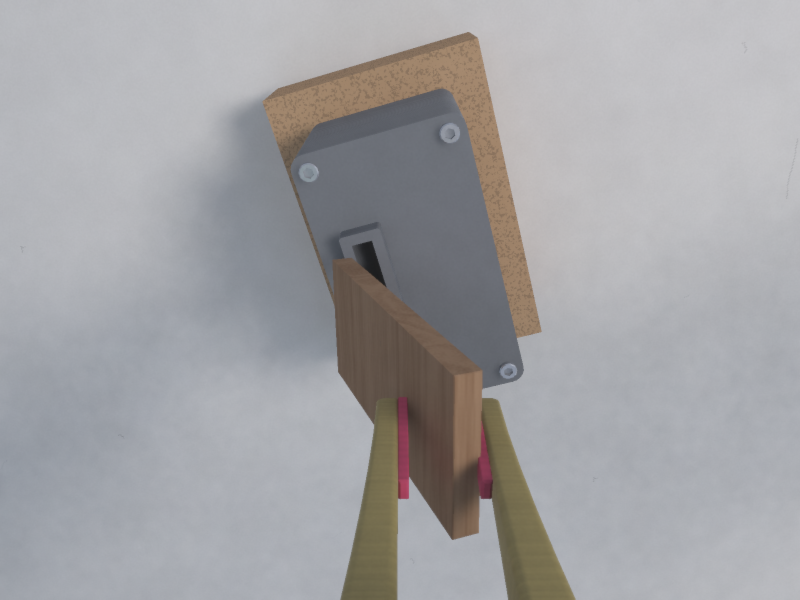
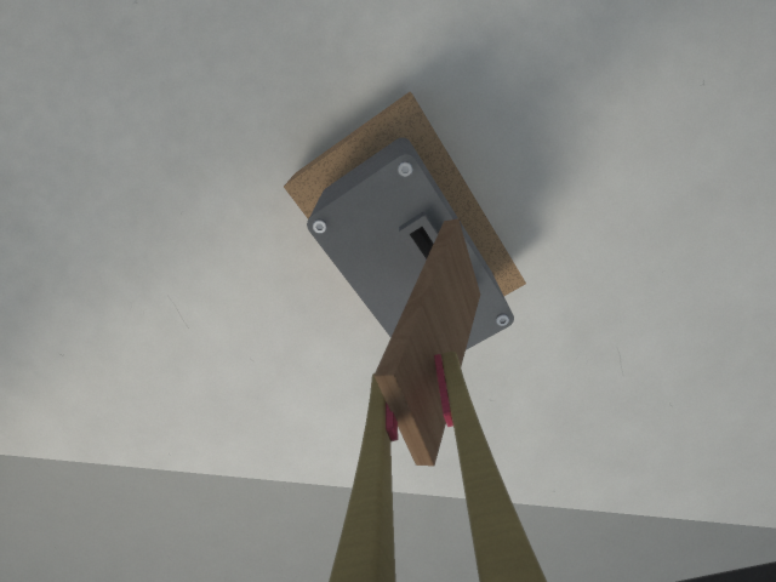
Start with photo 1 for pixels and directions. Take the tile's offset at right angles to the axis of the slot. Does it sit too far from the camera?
Yes.
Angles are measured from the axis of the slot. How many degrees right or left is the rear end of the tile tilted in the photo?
19° right.
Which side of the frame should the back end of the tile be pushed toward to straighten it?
Left
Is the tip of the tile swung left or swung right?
It's swung left.
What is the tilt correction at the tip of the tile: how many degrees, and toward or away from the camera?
9° toward the camera
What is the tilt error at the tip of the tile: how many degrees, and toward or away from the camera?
9° away from the camera
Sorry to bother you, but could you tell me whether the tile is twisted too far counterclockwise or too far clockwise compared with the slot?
Clockwise
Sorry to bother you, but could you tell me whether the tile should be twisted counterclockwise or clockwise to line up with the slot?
Counterclockwise
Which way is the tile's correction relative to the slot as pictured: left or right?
Right
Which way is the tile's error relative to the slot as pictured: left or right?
Left
